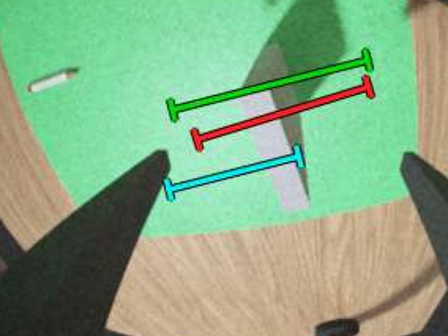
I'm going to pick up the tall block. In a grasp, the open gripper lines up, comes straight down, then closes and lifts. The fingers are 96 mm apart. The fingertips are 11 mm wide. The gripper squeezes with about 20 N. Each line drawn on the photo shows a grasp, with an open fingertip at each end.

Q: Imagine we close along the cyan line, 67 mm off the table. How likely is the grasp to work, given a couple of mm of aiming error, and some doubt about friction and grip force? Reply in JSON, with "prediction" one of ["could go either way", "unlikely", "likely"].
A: {"prediction": "unlikely"}
